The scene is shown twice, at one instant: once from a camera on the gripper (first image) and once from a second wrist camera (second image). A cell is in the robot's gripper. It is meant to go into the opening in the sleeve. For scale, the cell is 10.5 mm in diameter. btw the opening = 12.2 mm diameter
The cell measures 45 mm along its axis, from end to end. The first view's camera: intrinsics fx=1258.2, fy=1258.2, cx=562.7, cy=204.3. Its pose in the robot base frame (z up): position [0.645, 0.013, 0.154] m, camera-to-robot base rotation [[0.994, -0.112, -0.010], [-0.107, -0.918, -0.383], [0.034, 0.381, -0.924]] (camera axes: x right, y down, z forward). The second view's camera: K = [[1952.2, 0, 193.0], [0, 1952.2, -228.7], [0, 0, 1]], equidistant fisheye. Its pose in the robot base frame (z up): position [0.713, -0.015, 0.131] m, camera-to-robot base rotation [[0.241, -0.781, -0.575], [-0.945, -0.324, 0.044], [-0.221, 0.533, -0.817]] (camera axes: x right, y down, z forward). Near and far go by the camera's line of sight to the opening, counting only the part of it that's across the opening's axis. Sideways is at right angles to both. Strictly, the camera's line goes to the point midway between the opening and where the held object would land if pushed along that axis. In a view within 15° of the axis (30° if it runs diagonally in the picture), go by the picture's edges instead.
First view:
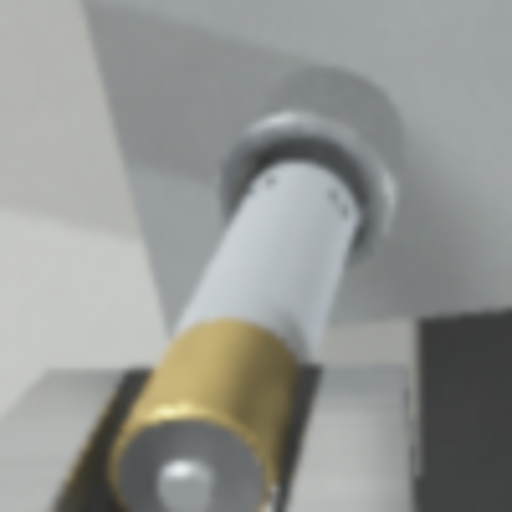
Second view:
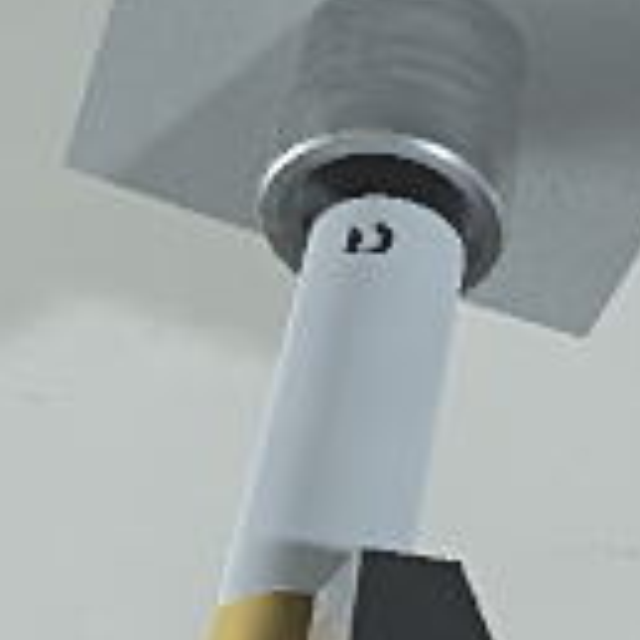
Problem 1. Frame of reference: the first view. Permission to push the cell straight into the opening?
Not yet. Move the cell 0.7 mm closer to the camera. Then push it straight in.
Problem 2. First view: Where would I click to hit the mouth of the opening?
(303, 200)
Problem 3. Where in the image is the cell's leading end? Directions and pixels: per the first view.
(301, 212)
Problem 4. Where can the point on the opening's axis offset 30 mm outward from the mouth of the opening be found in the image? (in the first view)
(241, 350)
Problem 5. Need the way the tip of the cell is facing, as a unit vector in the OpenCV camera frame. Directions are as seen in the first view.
[-0.03, -0.39, 0.92]
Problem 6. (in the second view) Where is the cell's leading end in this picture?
(387, 247)
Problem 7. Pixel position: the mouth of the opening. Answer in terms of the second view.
(380, 228)
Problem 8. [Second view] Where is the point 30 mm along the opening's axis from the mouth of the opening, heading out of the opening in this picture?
(298, 594)
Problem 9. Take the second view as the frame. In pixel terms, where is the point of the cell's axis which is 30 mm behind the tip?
(308, 621)
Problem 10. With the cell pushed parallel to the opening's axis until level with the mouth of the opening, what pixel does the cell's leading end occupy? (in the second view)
(390, 233)
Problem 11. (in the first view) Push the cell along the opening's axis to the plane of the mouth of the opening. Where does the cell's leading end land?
(303, 207)
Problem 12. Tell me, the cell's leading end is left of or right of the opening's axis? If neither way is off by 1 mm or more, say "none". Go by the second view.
none
